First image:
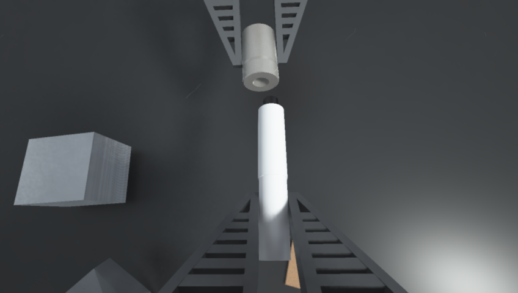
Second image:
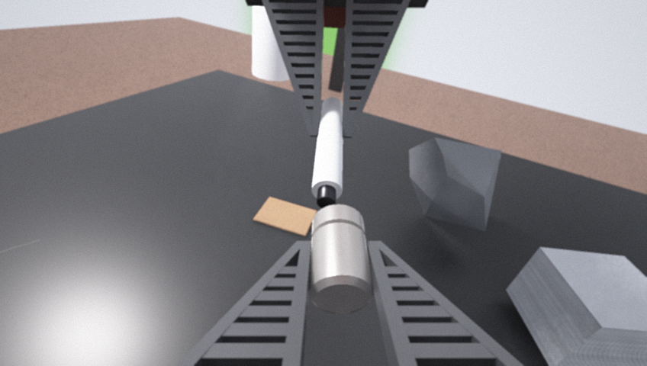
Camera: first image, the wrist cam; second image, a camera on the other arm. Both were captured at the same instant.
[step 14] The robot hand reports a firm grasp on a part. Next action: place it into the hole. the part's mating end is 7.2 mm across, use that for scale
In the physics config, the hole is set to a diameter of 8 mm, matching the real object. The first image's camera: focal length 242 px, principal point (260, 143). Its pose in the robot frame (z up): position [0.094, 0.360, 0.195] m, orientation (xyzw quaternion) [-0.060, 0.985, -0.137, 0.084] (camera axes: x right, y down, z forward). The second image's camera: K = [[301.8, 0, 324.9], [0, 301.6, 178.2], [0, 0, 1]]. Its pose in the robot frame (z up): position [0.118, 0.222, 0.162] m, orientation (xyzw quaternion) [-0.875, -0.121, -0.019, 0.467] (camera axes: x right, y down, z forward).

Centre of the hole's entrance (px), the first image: (261, 82)
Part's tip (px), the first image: (270, 100)
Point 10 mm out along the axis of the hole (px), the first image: (262, 100)
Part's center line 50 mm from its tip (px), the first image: (273, 206)
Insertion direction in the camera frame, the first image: [-0.05, -0.95, 0.32]
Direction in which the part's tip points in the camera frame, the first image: [0.00, -0.89, 0.45]
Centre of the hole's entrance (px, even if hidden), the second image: (337, 222)
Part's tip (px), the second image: (326, 203)
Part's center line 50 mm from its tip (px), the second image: (331, 126)
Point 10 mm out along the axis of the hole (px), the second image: (336, 203)
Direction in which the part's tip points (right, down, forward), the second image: [-0.05, 0.70, -0.71]
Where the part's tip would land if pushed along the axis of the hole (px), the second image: (326, 222)
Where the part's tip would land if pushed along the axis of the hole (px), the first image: (269, 81)
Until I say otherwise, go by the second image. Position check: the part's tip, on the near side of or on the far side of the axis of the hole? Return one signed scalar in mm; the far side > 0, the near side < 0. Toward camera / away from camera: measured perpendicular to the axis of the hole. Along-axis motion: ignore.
0
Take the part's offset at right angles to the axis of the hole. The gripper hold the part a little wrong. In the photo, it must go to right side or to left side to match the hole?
Right side
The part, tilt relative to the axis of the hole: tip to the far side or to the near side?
Far side
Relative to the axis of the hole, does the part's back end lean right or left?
Right
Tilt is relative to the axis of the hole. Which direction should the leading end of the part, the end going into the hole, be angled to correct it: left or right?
right
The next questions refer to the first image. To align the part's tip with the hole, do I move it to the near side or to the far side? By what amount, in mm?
0 mm
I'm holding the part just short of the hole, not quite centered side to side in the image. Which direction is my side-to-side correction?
Leftward.
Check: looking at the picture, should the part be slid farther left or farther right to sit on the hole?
Farther left
